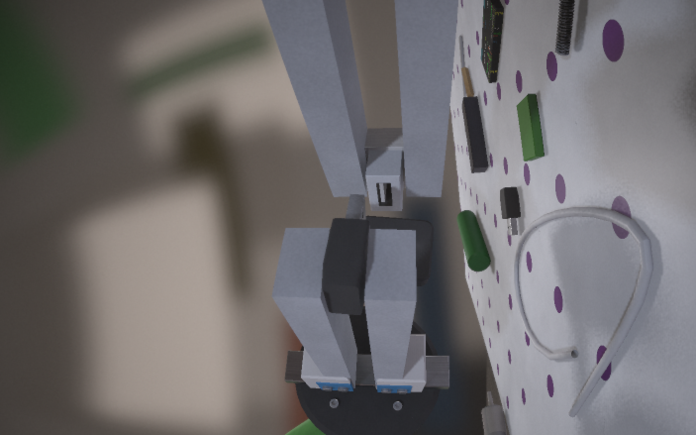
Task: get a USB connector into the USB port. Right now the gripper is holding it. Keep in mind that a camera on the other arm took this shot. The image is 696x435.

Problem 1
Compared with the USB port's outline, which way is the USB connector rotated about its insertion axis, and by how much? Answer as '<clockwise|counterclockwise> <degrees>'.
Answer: clockwise 4

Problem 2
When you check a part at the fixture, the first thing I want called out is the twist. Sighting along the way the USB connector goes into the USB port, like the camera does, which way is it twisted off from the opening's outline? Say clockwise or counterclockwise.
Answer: clockwise

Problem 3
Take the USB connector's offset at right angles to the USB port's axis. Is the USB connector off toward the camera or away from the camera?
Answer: toward the camera

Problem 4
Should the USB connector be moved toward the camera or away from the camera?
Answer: away from the camera

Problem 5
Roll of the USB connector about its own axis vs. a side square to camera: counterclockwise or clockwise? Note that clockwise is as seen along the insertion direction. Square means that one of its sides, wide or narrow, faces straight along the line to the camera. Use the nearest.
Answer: Counterclockwise

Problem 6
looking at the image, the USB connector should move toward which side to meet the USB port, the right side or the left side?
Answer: the right side

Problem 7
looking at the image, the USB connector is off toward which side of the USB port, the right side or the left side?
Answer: the left side

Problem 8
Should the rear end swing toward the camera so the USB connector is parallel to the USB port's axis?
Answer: No

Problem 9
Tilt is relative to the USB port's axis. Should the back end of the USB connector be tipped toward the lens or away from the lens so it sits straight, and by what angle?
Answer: Away from the lens, 4°

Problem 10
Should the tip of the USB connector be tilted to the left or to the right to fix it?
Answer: The tip should be tilted to the left.

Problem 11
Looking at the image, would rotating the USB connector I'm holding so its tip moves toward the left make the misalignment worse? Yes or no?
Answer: No
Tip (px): (358, 207)
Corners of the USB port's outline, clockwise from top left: (375, 182), (390, 182), (392, 206), (378, 206)
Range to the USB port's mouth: 13.0 cm
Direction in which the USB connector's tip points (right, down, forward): [0.06, -0.85, 0.52]
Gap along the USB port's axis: 13 mm
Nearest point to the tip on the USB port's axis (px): (382, 223)
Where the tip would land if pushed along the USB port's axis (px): (362, 178)
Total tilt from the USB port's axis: 4°
